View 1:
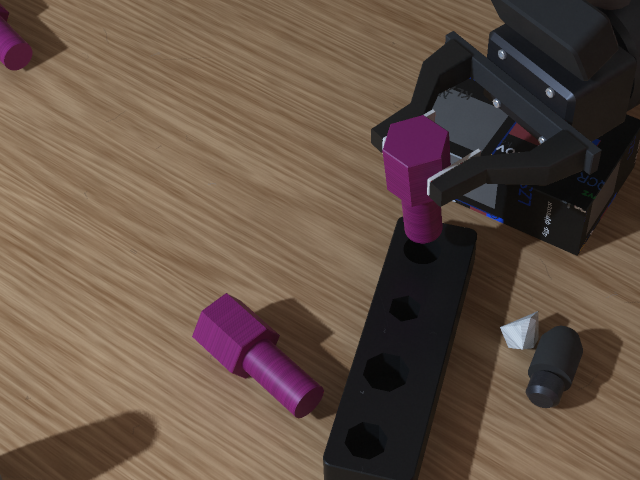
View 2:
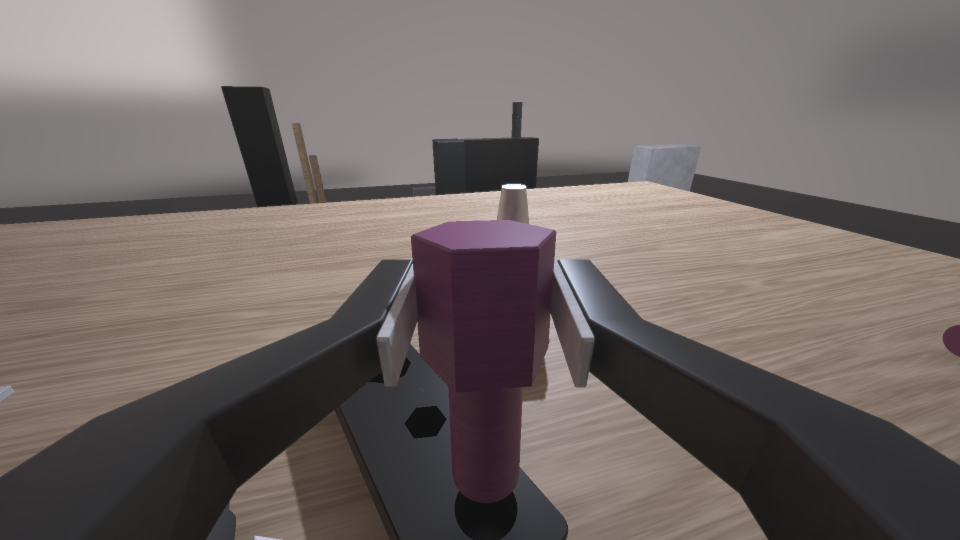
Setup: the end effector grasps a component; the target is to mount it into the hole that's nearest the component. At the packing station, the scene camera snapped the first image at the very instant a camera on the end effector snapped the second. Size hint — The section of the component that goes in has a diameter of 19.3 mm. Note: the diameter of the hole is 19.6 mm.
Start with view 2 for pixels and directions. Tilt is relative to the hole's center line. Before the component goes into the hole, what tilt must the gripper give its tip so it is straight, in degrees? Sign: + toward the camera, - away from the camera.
-6°

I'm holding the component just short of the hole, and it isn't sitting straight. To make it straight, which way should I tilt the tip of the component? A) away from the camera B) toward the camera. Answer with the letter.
A
